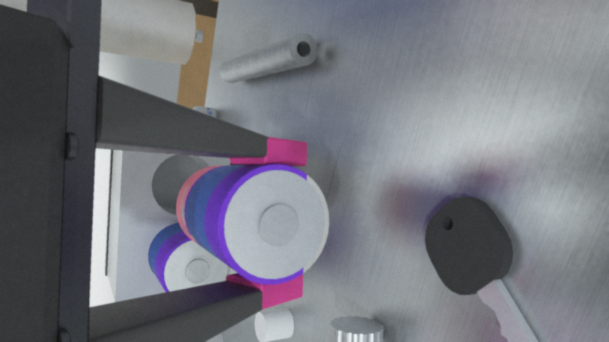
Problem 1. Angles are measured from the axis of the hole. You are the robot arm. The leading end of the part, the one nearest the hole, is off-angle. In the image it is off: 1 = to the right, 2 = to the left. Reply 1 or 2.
1

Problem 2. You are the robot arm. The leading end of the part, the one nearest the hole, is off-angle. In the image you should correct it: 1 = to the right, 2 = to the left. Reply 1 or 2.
2

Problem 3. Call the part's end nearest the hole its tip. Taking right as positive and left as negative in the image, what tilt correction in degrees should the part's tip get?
-2°

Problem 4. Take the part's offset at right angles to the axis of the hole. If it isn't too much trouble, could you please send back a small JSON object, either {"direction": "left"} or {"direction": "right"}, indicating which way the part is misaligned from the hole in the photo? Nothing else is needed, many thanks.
{"direction": "left"}

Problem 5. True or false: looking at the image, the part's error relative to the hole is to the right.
False

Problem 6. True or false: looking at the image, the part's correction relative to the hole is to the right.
True

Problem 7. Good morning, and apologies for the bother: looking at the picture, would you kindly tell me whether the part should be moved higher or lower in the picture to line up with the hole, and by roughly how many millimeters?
Higher, by 2 mm

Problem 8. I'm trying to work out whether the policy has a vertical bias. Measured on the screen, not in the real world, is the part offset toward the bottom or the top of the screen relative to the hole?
Bottom

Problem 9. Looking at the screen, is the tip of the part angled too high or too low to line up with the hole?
Too low

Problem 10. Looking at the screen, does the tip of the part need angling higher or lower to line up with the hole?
Higher

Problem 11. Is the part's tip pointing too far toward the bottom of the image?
Yes
